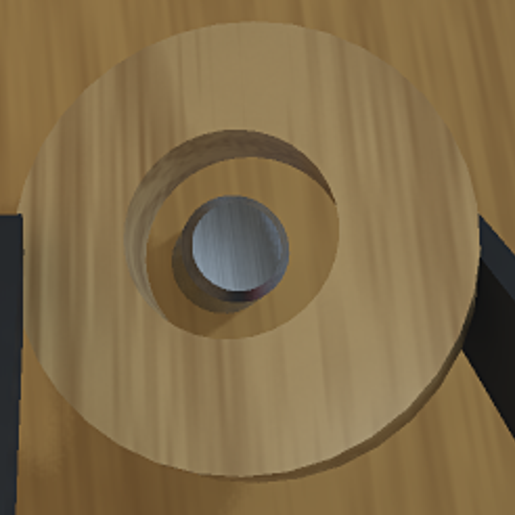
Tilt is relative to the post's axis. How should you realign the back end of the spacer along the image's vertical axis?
Tilt it down

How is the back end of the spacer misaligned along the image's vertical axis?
Tilted up

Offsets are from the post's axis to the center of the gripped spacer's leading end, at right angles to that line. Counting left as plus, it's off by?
2.0 mm

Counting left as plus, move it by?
-2.0 mm

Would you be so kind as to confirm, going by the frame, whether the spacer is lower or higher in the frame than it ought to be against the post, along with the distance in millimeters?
Lower, 4.0 mm

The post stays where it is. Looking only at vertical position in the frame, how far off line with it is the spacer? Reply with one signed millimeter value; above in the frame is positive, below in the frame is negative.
-4.0 mm

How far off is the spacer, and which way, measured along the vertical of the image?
4.0 mm toward the bottom

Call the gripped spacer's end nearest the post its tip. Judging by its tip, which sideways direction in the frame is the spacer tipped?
Right
